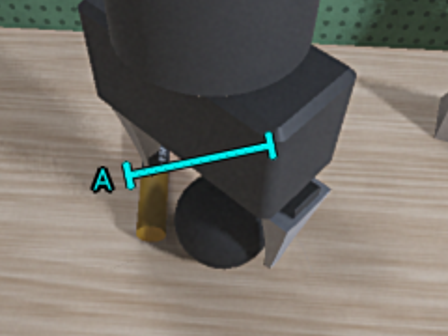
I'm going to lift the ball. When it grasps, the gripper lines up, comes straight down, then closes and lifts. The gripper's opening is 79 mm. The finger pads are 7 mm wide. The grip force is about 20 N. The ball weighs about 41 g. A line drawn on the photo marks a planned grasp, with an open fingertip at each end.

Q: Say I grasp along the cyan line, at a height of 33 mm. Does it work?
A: No.
